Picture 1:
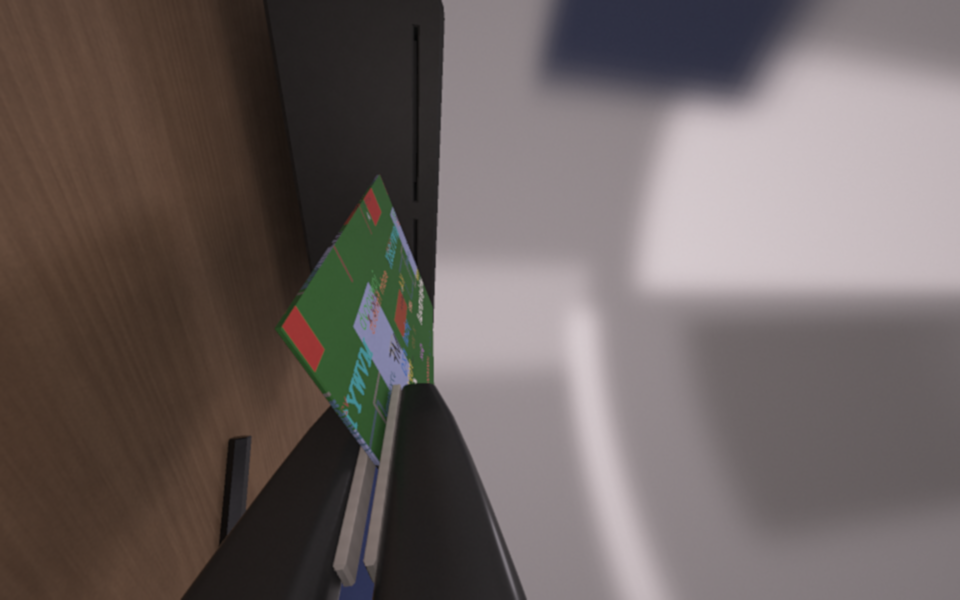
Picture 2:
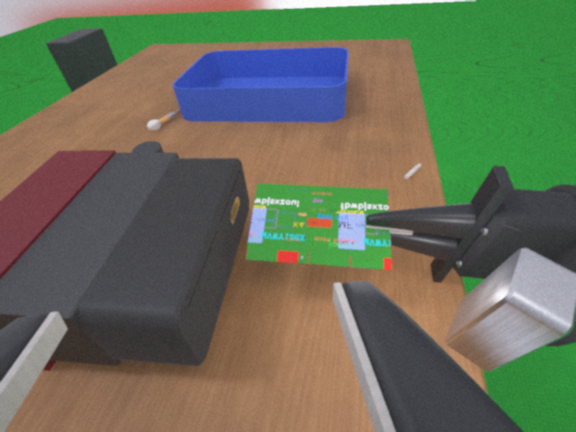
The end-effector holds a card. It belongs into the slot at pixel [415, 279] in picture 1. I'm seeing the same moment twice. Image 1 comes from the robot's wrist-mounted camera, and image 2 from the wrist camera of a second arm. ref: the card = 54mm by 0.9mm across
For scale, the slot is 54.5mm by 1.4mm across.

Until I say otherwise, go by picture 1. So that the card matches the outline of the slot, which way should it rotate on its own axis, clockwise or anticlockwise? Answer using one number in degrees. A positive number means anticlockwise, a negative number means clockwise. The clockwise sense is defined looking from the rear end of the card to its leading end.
-20.0
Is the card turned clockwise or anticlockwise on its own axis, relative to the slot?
Anticlockwise
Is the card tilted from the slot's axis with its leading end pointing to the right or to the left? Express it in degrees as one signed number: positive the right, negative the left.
2.4
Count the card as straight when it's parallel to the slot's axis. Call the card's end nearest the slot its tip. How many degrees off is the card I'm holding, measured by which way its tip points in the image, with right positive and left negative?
2.4°
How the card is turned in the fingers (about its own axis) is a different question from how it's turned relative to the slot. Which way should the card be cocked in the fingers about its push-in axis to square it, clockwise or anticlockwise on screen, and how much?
clockwise, 12.2°
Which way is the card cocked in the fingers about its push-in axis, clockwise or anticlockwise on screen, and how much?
anticlockwise, 12.2°
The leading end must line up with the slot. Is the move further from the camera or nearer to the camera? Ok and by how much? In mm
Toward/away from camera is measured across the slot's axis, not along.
22.3 mm further
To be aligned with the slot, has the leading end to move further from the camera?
Yes
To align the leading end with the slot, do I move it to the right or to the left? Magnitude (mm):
2.7 mm right
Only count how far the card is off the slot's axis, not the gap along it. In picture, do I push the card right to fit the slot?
Yes
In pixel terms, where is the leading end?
[408, 248]
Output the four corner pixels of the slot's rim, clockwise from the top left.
[413, 222], [417, 222], [416, 327], [413, 327]
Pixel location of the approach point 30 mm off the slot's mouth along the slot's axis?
[415, 316]
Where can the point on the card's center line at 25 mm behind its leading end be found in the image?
[403, 280]
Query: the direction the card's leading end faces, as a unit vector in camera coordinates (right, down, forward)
[-0.13, -0.51, 0.85]
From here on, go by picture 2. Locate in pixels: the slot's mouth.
[231, 193]
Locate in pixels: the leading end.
[251, 219]
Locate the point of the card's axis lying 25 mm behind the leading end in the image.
[290, 221]
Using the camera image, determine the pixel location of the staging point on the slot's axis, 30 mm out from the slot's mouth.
[274, 194]
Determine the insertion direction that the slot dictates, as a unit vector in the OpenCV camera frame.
[-0.99, -0.02, 0.13]
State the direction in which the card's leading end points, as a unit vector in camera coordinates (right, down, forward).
[-0.99, -0.06, 0.10]
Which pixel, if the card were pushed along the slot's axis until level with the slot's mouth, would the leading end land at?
[223, 218]
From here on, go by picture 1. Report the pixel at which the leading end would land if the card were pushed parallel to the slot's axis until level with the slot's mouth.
[408, 231]
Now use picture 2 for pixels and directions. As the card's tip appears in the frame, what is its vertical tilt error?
Tip tilted up
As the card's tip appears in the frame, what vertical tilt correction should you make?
Tip tilted down
